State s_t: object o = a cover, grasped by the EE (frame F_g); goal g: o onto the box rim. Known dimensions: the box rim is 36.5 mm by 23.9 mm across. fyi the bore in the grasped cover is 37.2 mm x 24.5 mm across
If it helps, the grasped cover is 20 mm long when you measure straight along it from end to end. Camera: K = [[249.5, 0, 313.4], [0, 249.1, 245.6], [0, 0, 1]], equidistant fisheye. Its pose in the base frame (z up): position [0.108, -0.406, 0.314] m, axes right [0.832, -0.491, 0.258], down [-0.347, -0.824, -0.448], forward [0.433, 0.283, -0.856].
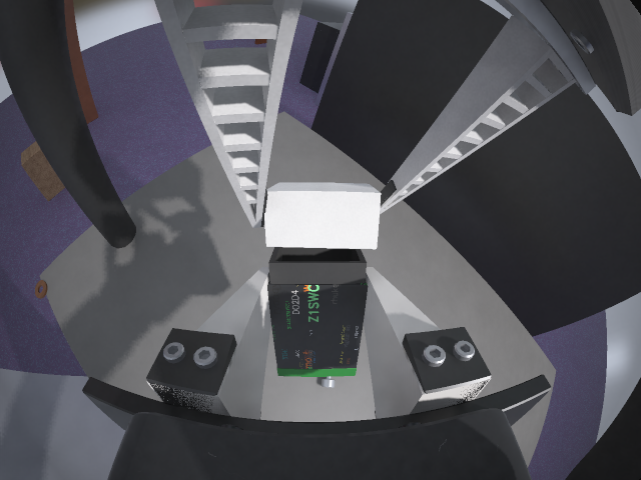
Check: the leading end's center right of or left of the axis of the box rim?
Right
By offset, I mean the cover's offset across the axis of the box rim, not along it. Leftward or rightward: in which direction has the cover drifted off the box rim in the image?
Rightward
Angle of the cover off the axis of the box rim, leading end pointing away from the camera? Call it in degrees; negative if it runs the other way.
-1
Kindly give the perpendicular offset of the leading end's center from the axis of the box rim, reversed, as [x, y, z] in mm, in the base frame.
[-2.5, 0.1, 0.5]
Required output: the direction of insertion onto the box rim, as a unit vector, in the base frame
[-0.16, -0.66, -0.73]
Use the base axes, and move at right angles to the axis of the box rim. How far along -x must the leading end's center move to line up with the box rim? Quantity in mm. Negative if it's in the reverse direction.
2.5
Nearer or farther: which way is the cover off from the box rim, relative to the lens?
Farther
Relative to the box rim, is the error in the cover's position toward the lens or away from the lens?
Away from the lens
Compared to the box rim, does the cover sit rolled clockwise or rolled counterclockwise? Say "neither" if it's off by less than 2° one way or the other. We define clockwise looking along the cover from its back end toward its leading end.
Clockwise
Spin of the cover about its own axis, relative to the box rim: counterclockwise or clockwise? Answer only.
Clockwise
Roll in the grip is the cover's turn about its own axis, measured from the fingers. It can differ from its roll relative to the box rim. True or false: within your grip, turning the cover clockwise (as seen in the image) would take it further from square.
True
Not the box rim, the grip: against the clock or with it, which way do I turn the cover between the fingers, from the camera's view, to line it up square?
against
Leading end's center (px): [322, 236]
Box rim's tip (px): [317, 250]
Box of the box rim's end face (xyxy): [268, 240, 366, 262]
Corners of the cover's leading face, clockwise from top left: [280, 226], [366, 227], [376, 249], [266, 247]
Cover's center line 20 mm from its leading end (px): [322, 187]
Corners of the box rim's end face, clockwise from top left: [277, 240], [356, 240], [366, 262], [268, 262]
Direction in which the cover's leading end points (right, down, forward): [0.00, 0.93, 0.35]
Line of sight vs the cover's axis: 71°
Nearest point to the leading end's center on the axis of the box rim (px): [317, 237]
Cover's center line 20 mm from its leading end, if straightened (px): [322, 187]
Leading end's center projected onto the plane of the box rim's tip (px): [322, 249]
